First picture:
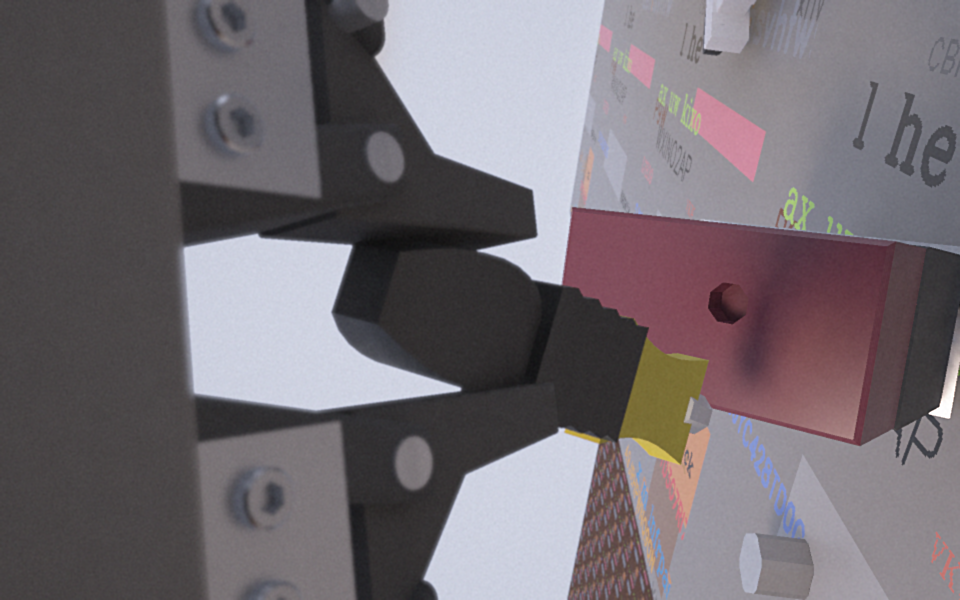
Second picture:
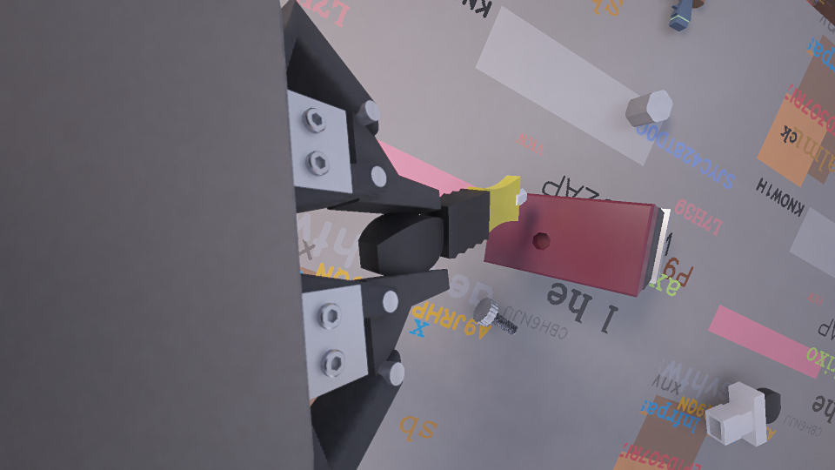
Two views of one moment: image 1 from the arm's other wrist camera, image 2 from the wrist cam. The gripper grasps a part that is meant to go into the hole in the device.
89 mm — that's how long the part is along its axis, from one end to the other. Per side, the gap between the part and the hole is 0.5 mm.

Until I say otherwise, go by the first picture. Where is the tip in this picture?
(692, 413)
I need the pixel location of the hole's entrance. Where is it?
(727, 303)
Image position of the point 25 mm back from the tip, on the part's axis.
(635, 390)
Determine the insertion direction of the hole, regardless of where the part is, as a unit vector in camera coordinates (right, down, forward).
[0.63, 0.00, 0.78]
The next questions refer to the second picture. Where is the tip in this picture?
(519, 195)
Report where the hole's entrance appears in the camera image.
(541, 241)
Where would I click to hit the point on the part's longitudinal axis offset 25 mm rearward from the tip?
(492, 206)
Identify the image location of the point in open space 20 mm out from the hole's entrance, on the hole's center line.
(526, 242)
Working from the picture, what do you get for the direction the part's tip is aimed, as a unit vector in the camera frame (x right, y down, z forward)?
[0.64, -0.25, 0.73]
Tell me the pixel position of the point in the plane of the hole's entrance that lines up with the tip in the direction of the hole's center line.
(536, 199)
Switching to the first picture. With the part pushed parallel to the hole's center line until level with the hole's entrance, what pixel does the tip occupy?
(738, 401)
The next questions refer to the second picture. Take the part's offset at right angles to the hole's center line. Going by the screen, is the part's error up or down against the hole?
The error is up on the screen.
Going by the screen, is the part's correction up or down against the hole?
The correction is down on the screen.
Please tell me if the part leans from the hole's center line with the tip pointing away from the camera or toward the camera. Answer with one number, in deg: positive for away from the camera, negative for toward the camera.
-0.8
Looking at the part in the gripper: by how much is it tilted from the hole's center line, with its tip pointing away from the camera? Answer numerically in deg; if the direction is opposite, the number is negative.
-0.8
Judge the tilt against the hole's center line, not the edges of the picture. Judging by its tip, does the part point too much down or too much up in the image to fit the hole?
up
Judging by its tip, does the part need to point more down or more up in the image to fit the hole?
down
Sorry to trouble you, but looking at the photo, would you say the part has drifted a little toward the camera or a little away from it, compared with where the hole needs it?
away
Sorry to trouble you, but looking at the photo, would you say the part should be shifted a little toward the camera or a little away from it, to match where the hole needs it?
toward
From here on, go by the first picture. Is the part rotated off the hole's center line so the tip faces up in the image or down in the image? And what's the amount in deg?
down, 14.1 deg
